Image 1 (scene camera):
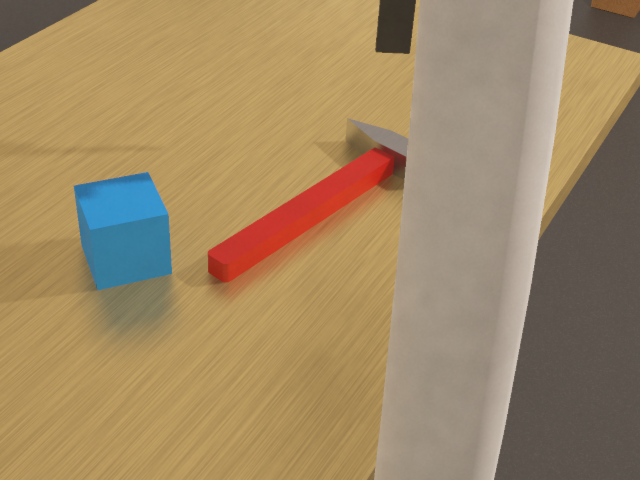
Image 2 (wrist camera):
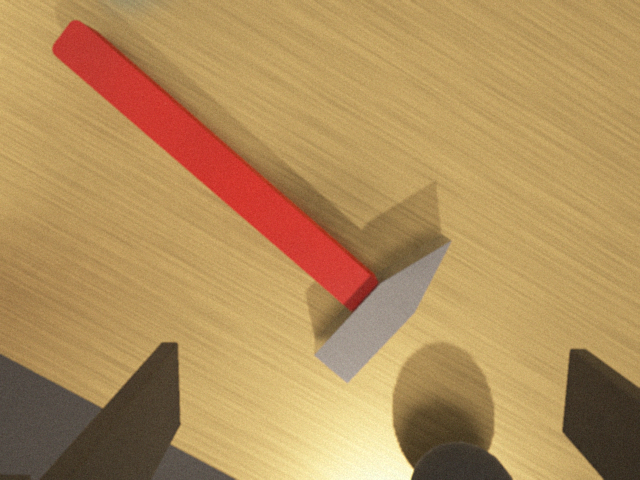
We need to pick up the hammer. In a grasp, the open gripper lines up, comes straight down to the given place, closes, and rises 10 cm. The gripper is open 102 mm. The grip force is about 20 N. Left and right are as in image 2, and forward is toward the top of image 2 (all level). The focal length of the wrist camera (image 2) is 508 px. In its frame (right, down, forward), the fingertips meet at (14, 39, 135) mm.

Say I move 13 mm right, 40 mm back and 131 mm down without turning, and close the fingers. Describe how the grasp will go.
It's held firmly, and lifts cleanly.

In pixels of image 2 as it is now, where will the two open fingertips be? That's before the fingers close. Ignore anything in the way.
(277, 346) and (469, 349)

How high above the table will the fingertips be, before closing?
7 mm

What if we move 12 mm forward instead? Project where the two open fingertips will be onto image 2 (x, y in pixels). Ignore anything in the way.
(178, 339) and (567, 345)

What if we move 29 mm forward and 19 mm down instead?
(193, 264) and (542, 269)

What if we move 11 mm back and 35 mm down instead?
(210, 368) and (513, 373)

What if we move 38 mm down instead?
(211, 335) and (512, 340)

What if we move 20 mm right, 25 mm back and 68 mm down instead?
(279, 368) and (530, 372)

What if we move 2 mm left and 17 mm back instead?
(175, 442) and (552, 449)

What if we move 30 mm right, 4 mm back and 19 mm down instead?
(296, 368) and (632, 373)
